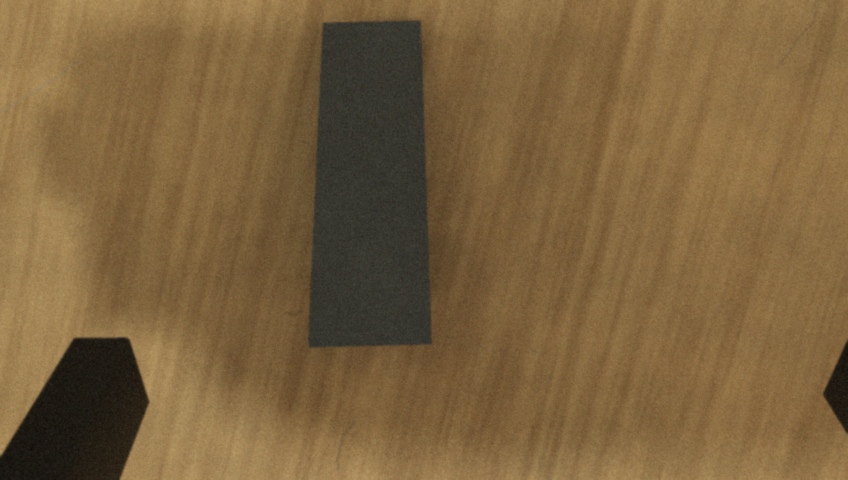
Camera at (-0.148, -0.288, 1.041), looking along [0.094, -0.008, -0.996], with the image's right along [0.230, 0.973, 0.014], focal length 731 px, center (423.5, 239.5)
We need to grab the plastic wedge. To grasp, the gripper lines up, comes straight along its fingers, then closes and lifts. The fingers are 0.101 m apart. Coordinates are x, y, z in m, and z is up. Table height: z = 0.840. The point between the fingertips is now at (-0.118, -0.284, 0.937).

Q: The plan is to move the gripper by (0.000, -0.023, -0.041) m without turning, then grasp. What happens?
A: The fingers miss it, and close on air.

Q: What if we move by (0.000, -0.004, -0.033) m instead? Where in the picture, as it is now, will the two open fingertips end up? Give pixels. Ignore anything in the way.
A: (186, 328) and (716, 322)

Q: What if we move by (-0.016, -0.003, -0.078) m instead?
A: (227, 227) and (632, 224)
